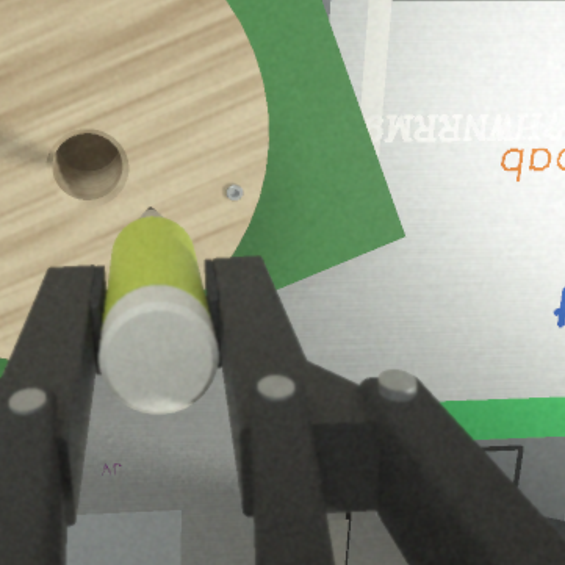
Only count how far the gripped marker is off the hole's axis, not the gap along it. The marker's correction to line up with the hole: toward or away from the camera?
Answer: Toward
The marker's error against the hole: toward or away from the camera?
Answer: Away
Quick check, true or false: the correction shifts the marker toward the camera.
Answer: True
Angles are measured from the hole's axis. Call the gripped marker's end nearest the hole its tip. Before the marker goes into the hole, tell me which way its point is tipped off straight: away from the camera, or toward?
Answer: Away
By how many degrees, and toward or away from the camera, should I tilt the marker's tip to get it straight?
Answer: 7 degrees, toward the camera.
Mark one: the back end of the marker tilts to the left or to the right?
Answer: left
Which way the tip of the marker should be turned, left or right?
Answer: It should be turned to the left.
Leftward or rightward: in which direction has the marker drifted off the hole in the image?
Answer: Rightward
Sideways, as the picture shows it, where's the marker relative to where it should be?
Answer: Too far right
